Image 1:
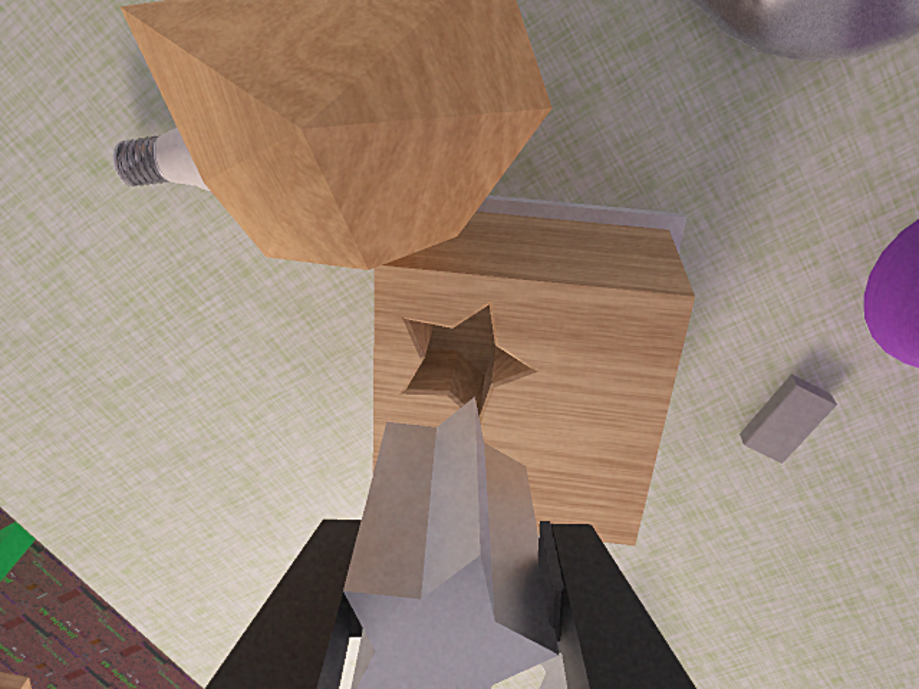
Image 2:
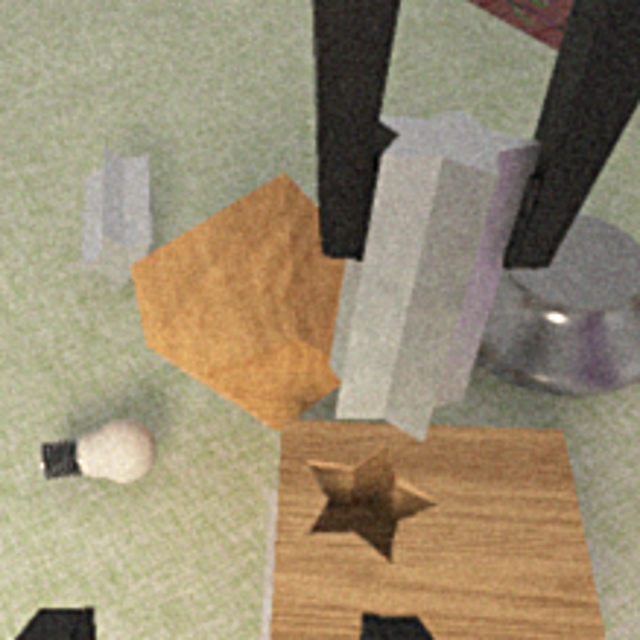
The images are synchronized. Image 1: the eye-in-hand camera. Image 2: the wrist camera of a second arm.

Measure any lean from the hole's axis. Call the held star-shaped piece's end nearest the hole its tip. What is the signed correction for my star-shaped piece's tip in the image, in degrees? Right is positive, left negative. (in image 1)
3.4°
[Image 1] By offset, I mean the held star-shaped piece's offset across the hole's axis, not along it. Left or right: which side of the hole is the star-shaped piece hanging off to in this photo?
right
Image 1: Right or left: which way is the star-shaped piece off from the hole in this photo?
It's off to the right.
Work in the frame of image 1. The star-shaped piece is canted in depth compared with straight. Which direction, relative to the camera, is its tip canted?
Away from the camera
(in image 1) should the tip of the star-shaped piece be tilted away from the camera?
no
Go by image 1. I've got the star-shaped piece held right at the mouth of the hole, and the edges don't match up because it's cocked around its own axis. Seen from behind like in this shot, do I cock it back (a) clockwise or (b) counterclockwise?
a
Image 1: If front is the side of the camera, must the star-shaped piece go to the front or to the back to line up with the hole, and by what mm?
To the back, 1.1 mm.
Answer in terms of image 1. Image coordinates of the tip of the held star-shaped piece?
(449, 464)
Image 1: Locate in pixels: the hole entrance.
(462, 363)
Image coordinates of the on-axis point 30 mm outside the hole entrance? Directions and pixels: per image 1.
(449, 427)
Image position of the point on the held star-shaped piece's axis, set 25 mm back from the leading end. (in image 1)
(446, 524)
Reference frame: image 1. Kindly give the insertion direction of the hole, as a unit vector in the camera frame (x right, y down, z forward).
[0.10, -0.49, 0.87]
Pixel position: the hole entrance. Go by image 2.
(366, 498)
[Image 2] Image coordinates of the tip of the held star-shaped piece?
(390, 394)
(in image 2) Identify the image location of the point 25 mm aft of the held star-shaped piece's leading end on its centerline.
(411, 302)
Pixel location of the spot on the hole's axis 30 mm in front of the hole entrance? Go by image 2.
(376, 435)
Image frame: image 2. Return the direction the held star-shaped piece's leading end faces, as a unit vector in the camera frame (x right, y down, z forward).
[-0.05, 0.75, 0.66]
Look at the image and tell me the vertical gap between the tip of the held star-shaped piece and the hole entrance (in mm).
44.7
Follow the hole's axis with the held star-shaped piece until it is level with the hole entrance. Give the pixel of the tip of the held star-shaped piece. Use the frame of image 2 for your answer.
(372, 496)
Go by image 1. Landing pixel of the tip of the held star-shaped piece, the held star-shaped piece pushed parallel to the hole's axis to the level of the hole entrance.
(468, 360)
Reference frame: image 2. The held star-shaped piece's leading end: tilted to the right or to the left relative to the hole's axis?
Left
